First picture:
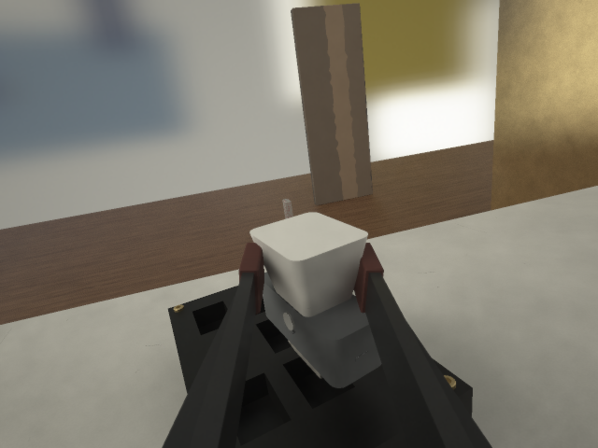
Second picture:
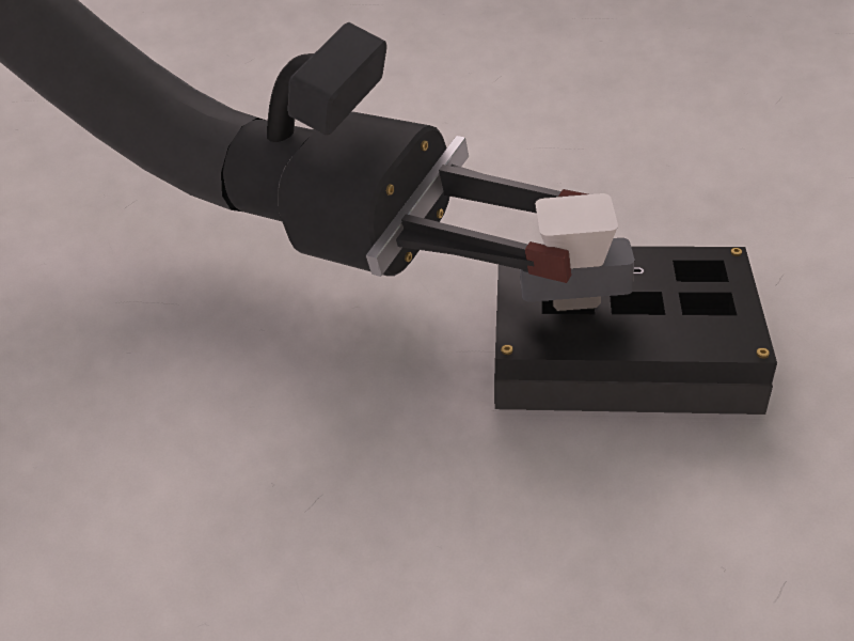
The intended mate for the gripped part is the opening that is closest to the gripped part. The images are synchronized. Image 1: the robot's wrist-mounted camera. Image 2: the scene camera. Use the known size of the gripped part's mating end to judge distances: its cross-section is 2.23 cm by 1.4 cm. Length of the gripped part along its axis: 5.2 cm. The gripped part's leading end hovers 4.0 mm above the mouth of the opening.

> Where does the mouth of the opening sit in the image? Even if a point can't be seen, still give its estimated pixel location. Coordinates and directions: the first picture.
x=316, y=375

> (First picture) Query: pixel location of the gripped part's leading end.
x=319, y=357

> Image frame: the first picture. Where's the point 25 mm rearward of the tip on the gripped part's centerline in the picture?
x=313, y=301

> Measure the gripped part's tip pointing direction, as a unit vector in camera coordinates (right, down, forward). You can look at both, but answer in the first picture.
[0.11, 0.93, 0.34]

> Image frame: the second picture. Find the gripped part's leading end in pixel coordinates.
x=575, y=301

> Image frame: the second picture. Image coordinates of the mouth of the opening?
x=567, y=302

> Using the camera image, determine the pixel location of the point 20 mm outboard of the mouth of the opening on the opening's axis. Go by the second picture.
x=569, y=270

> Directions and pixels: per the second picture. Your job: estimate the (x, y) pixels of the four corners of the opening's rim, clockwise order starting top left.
x=541, y=291, x=593, y=291, x=595, y=314, x=541, y=313

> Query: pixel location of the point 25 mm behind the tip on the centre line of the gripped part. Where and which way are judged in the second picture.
x=575, y=260

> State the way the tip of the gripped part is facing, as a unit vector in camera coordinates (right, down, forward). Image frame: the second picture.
[0.11, 0.75, 0.66]

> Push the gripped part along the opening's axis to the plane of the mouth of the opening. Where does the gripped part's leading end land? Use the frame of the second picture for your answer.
x=575, y=307

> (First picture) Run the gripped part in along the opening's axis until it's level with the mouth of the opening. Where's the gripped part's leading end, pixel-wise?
x=320, y=365

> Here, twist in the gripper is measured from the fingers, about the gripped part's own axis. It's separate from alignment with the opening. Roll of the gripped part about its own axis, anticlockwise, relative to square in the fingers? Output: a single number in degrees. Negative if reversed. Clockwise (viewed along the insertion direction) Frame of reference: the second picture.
30

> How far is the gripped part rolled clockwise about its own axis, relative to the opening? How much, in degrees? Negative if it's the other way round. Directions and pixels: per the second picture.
-5

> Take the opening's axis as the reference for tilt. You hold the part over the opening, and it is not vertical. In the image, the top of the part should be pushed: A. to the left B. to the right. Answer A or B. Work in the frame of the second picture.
B

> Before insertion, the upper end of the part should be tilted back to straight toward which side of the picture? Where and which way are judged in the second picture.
Right

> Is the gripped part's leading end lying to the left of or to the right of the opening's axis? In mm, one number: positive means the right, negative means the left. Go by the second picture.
4

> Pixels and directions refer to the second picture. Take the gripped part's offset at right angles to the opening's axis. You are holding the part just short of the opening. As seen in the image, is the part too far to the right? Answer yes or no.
Yes

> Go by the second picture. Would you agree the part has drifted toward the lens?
Yes

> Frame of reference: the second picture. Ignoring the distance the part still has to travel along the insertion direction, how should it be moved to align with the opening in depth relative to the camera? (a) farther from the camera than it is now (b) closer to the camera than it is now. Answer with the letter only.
a

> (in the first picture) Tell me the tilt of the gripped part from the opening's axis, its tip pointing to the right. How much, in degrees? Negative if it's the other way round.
-1

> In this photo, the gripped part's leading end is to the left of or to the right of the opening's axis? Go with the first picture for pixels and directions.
Right
